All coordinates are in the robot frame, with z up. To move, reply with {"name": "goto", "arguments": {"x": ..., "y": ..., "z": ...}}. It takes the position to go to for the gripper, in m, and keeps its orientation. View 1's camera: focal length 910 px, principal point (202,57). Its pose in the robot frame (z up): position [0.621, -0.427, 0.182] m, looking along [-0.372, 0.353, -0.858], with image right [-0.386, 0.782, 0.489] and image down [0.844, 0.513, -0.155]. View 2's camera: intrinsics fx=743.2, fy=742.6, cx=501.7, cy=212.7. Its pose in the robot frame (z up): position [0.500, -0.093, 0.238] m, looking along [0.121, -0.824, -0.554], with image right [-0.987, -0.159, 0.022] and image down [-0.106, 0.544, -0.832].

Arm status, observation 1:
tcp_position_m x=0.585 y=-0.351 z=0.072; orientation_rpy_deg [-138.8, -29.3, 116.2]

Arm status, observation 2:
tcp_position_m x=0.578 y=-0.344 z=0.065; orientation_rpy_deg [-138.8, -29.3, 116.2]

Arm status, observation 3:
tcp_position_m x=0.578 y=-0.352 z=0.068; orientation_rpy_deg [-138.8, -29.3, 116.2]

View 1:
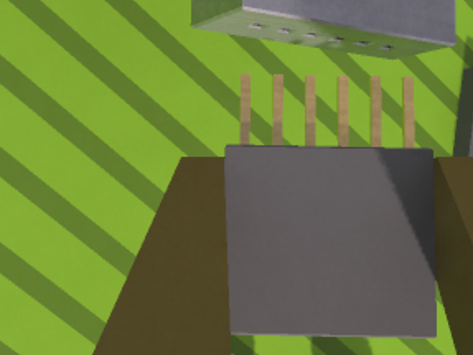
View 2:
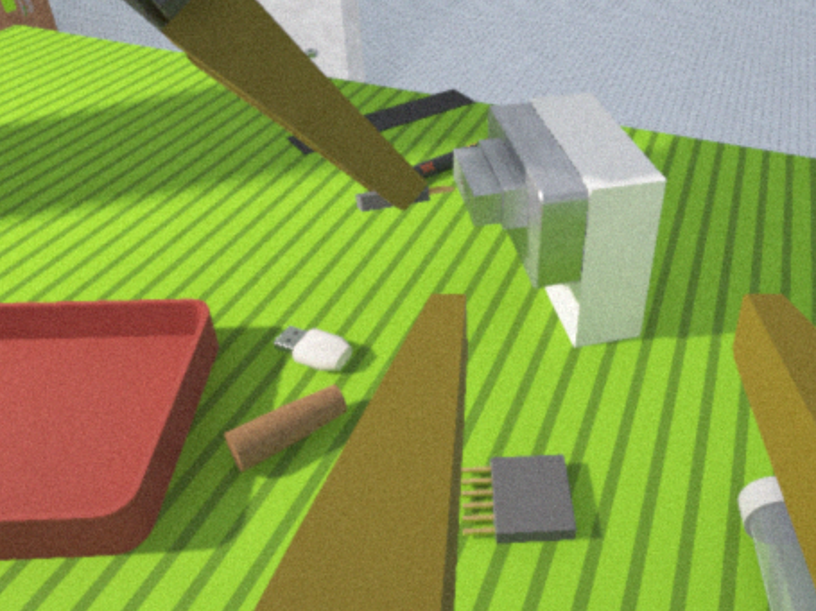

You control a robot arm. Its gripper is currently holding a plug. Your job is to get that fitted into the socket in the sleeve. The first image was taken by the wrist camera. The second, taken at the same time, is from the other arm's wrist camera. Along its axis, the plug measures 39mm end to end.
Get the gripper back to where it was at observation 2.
{"name": "goto", "arguments": {"x": 0.578, "y": -0.344, "z": 0.065}}
